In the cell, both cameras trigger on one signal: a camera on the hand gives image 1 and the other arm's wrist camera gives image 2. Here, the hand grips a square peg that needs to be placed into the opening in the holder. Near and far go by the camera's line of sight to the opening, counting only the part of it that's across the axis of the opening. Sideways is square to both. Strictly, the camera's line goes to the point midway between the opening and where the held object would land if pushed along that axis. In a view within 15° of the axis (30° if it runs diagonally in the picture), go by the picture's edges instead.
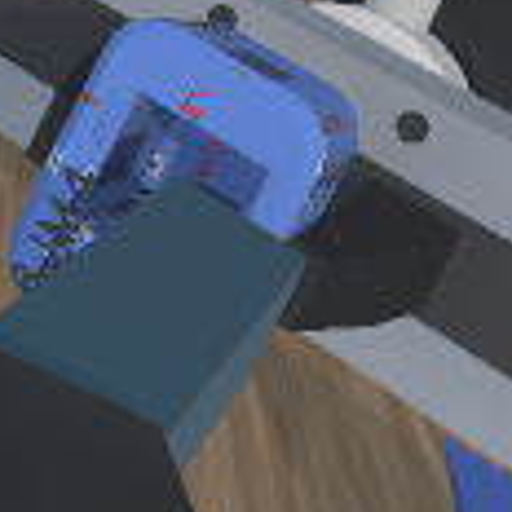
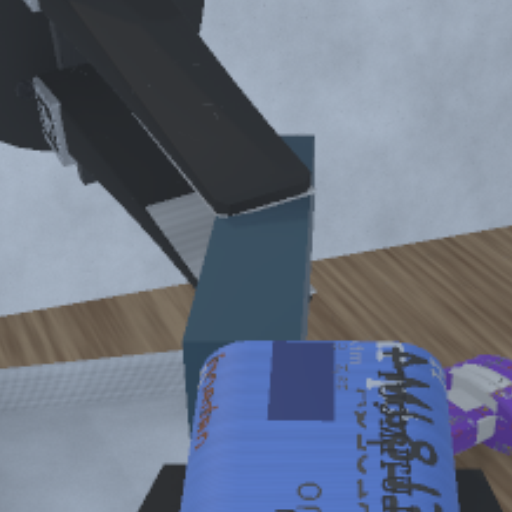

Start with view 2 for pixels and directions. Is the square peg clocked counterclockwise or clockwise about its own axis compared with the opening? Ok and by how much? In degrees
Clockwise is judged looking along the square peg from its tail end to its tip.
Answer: 0°
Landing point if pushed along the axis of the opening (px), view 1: (234, 260)
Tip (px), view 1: (212, 276)

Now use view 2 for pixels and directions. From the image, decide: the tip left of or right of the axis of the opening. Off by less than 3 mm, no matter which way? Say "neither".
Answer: Left
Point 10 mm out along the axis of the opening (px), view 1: (140, 208)
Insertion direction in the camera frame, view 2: [-0.05, 0.70, -0.72]
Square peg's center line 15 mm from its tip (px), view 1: (158, 332)
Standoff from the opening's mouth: 9.7 mm
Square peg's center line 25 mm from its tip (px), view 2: (256, 306)
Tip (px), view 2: (243, 392)
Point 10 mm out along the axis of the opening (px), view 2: (316, 381)
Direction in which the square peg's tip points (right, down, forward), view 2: [-0.05, 0.53, -0.84]

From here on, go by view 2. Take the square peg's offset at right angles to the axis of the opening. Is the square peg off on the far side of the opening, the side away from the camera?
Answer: Yes

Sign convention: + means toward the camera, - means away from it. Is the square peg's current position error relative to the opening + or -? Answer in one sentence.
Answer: The error is -.
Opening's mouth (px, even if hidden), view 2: (314, 436)

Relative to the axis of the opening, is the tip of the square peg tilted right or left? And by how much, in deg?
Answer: 1° left

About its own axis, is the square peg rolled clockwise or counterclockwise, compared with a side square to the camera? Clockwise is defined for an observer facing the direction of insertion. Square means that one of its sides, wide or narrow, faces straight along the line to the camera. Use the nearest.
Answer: Clockwise
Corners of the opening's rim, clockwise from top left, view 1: (137, 92), (267, 171), (197, 306), (72, 221)
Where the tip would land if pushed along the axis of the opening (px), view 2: (237, 445)
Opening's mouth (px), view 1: (167, 197)

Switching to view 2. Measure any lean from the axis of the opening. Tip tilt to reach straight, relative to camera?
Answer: 12° away from the camera.

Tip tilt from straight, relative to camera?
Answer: 12° toward the camera.
